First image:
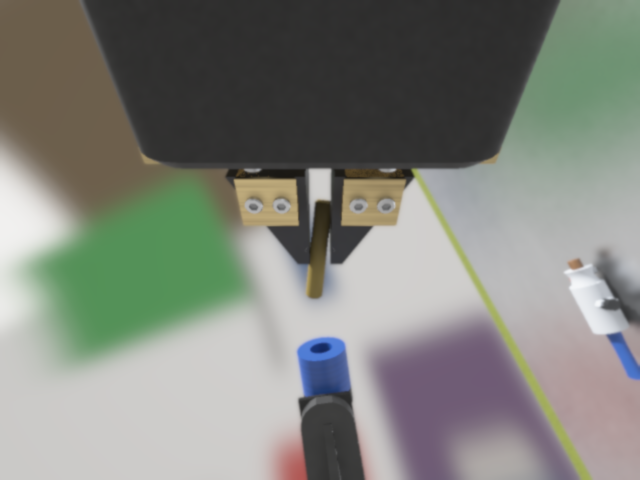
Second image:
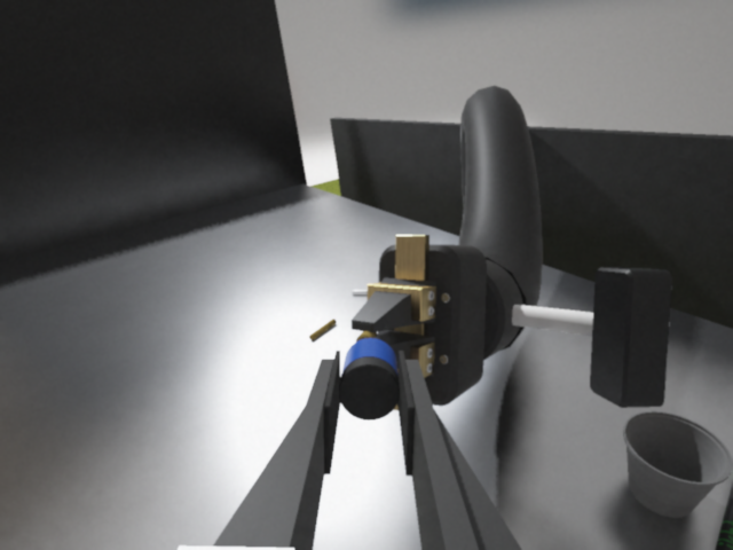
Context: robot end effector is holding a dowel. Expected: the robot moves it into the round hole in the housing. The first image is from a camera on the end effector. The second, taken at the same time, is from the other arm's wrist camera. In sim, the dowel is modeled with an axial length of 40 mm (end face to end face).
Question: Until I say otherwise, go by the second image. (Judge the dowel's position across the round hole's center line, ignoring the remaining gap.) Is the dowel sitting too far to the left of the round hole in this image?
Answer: Yes
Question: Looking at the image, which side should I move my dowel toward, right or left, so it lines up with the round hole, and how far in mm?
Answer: Right, 3.5 mm
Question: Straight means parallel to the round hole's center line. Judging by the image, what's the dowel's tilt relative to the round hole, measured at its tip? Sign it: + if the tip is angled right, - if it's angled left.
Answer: -4.5°
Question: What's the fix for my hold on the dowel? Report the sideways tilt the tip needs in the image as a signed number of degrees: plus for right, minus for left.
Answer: 4.5°
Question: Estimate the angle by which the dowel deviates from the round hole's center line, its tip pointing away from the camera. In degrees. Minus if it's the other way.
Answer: -13.9
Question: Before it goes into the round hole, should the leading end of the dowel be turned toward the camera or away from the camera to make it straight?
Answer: away
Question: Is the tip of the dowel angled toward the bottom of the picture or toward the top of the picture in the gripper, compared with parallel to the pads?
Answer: Up
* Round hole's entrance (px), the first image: (321, 347)
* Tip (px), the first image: (313, 296)
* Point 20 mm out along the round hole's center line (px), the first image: (313, 300)
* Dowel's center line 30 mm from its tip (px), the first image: (321, 225)
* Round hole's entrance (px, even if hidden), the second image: (370, 363)
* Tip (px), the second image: (363, 342)
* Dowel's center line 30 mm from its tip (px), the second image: (368, 335)
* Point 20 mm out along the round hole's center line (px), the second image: (371, 343)
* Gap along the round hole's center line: 20.6 mm
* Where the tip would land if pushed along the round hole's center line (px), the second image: (361, 362)
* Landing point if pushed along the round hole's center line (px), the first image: (320, 344)
